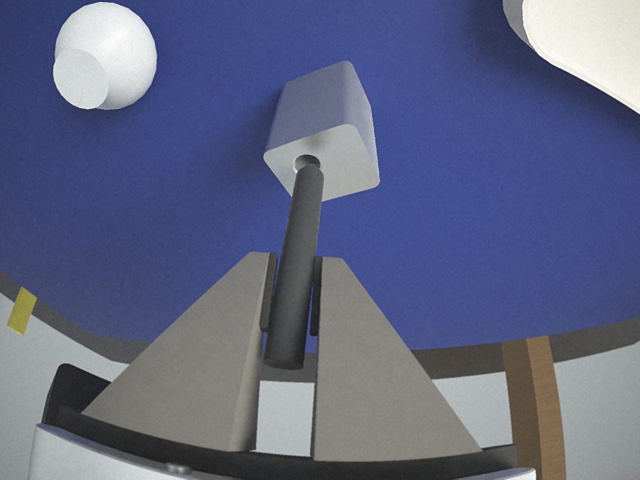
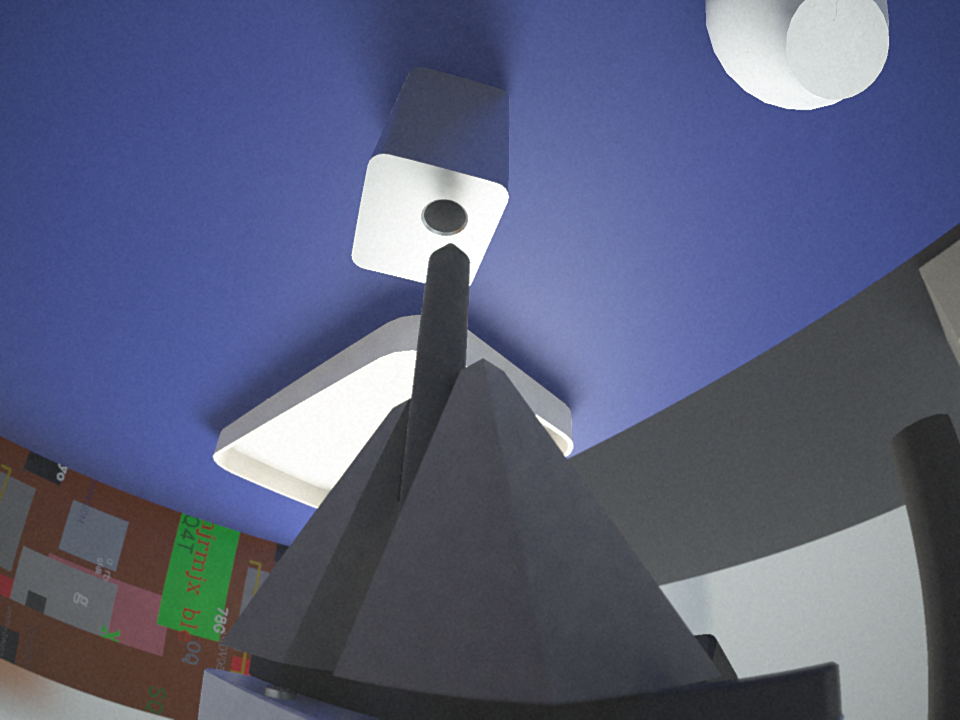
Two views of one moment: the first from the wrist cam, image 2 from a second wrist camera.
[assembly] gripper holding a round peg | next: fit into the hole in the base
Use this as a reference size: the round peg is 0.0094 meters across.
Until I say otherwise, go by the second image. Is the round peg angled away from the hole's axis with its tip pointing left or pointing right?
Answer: Left
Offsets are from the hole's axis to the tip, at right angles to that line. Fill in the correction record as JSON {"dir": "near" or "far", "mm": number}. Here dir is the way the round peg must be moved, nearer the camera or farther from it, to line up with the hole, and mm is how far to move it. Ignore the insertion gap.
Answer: {"dir": "near", "mm": 4}
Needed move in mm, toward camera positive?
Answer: 4 mm
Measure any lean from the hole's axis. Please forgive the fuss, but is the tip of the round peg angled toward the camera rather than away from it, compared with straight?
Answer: No
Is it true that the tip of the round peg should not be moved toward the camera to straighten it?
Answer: No
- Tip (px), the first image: (311, 166)
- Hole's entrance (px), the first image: (307, 165)
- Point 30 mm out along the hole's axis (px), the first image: (299, 231)
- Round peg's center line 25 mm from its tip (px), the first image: (303, 222)
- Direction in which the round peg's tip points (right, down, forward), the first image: [0.09, -0.81, 0.59]
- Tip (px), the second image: (450, 246)
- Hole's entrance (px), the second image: (444, 218)
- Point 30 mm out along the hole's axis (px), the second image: (429, 316)
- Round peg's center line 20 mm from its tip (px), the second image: (445, 310)
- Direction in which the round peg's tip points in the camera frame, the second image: [0.02, -0.80, 0.60]
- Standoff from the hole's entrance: 5 mm
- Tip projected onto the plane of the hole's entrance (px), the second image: (452, 233)
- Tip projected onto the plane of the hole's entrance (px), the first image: (312, 157)
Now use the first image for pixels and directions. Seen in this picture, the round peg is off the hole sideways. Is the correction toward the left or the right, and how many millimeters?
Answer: Toward the left, 2 mm
